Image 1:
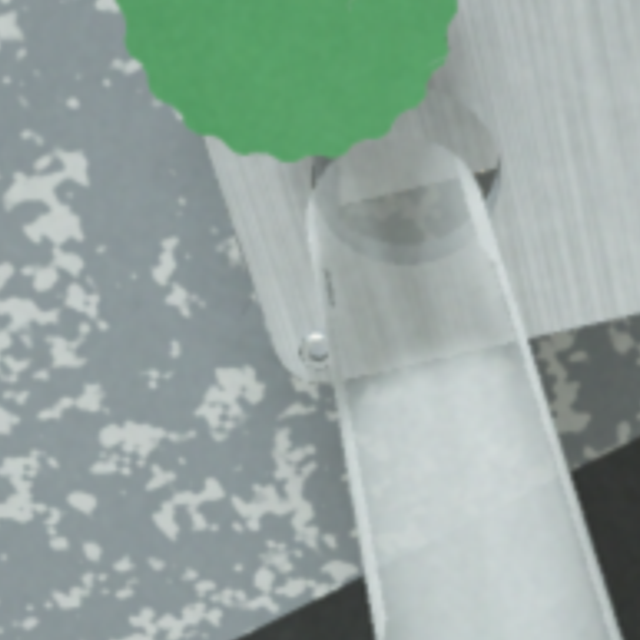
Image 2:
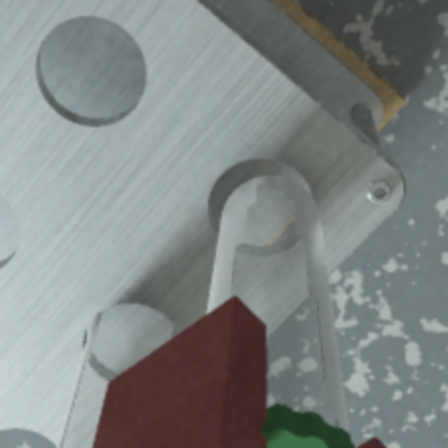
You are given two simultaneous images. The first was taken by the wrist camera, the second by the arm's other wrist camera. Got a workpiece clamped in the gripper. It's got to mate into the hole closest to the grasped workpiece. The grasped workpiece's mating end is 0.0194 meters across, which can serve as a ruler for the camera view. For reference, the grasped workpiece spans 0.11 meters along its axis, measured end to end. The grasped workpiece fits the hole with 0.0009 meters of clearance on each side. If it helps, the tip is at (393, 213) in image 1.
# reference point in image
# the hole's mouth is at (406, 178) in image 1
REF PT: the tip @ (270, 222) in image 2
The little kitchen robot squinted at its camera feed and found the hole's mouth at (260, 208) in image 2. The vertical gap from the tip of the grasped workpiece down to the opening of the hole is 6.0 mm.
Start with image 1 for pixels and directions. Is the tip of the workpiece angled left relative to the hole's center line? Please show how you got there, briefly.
Tip at (393, 213)
50 mm back along its center line: (460, 490)
If it were straight, that would be at (406, 465)
The difference has a component of 52.8 px right
At about 11.2 px/mm, that's 52.8 / 11.2 = 4.7 mm
Its back end leans asin(4.7 / 50) = 5° that way, so its tip points left
Answer: Yes
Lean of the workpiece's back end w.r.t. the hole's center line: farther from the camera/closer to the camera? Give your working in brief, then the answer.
Tip at (393, 213)
50 mm back along its center line: (460, 490)
If it were straight, that would be at (406, 465)
The difference has a component of 30.4 px farther from the camera
At about 9.34 px/mm, that's 30.4 / 9.34 = 3.3 mm
Its back end leans asin(3.3 / 50) = 4° that way, so its tip points closer to the camera
Answer: Farther
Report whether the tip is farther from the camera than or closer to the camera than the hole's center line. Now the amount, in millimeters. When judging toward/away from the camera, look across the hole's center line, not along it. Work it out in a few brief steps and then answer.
Image 1: tip at (393, 213), hole at (406, 178)
Image 2: tip at (270, 222), hole at (260, 208)
Let g be the gap along the axis, d the offset away from image 1's camera, and s the offset to the right in image 1
s ≈ -1.6 mm
In image 1 it looks 3.7 mm out along the axis: 0.42 g + 0.91 d + 0.01 s = 3.7
In image 2 it looks 2.8 mm out along the axis: 0.39 g - 0.58 d - 0.72 s = 2.8
Solving: g = 6.1 mm, d = 1.3 mm
Answer: Farther, 1.3 mm
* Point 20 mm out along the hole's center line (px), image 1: (412, 261)
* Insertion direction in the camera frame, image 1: [-0.05, -0.64, 0.77]
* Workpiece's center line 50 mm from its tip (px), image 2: (269, 317)
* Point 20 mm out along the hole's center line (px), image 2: (260, 250)
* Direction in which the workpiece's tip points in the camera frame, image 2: [0.07, -0.39, 0.92]
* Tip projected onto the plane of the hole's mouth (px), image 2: (270, 210)
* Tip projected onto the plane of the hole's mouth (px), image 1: (392, 190)
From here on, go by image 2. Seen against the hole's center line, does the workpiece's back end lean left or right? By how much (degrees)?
0°
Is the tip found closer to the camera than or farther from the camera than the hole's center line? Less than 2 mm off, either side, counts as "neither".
neither
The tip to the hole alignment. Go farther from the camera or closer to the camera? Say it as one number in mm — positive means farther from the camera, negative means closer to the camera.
-0.5
